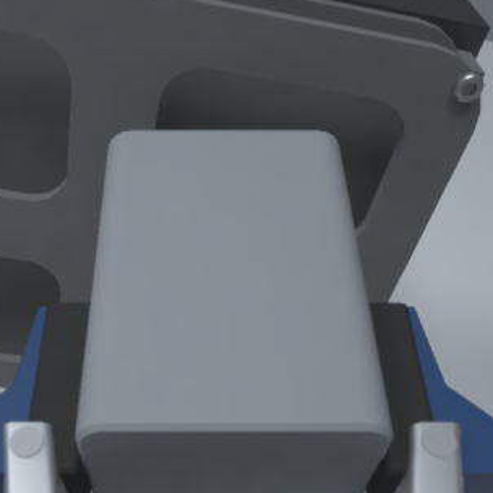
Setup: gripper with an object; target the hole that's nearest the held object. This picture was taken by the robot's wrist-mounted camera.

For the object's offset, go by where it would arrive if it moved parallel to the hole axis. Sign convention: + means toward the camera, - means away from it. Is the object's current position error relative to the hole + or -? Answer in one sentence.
The error is +.
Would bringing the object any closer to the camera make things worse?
Yes
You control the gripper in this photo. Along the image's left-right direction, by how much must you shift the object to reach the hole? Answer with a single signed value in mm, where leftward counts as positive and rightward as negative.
-10 mm
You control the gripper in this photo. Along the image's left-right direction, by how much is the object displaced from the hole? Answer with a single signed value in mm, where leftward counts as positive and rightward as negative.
+10 mm
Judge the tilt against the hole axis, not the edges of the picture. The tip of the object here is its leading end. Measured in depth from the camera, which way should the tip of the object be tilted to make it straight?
Away from the camera
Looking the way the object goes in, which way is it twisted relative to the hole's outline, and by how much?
Counterclockwise, 10°
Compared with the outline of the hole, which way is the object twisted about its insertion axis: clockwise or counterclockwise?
It's twisted counterclockwise.
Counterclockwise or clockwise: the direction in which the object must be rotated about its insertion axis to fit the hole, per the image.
clockwise
